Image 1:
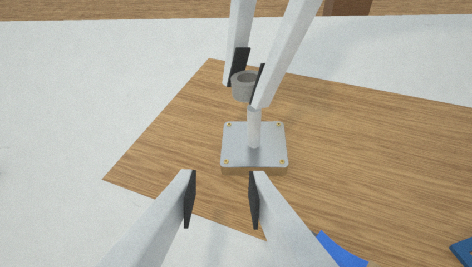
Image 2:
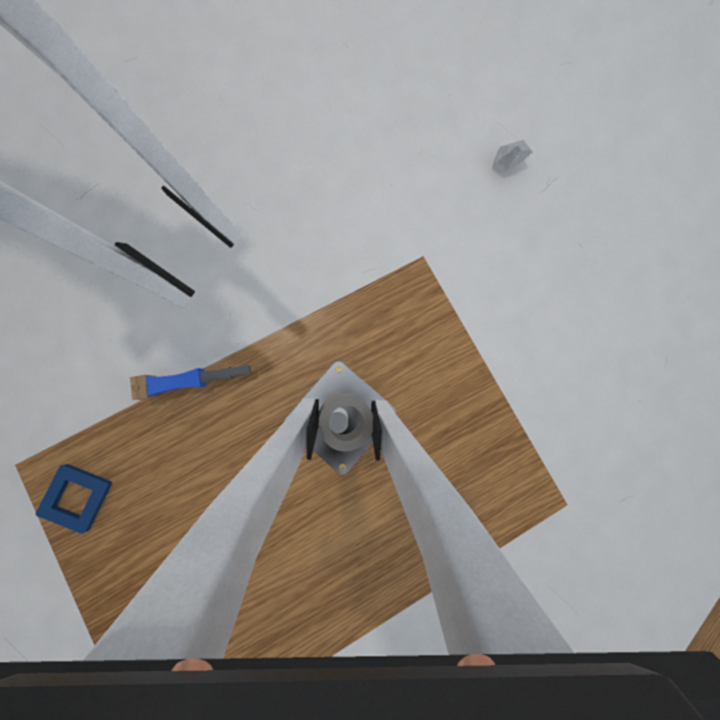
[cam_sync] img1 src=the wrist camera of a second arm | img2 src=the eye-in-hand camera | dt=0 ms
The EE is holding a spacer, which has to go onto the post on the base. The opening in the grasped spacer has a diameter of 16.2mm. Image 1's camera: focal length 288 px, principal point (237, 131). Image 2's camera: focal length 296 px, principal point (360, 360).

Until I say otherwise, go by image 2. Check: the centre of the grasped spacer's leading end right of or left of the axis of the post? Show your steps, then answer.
Leading end at (343, 418), post at (337, 422)
Gap along the axis ≈ 13.5 mm
Pushed straight on, it lands at (343, 416)
Its miss has a component of 5.5 px right
Scale that way ≈ 1.81 px/mm
Offset = 5.5 / 1.81 = 3.0 mm
=> Right

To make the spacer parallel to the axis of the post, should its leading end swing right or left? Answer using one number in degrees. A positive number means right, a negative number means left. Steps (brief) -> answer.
Leading end at (343, 418)
10 mm back along its center line: (345, 421)
If it were straight, that would be at (342, 420)
The difference has a component of 2.6 px right
At about 2.11 px/mm, that's 2.6 / 2.11 = 1.2 mm
Its tail end leans asin(1.2 / 10) = 7° that way, so its leading end points left
=> 7

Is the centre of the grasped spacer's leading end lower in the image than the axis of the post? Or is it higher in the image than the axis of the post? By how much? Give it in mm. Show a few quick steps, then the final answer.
Leading end at (343, 418), post at (337, 422)
Gap along the axis ≈ 13.5 mm
Pushed straight on, it lands at (343, 416)
Its miss has a component of 6.2 px up in the image
Scale that way ≈ 1.84 px/mm
Offset = 6.2 / 1.84 = 3.4 mm
=> 3.4 mm higher

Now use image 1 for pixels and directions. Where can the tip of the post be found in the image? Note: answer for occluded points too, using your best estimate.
(254, 107)

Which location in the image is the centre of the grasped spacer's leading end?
(248, 94)

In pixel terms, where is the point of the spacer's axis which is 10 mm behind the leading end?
(247, 82)

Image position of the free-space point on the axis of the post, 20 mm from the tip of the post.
(254, 87)

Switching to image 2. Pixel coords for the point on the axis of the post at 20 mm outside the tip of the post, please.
(336, 426)

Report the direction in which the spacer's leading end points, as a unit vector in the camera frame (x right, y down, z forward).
[-0.17, 0.05, 0.98]

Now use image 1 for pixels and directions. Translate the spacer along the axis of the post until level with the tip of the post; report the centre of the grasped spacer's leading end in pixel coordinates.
(248, 107)
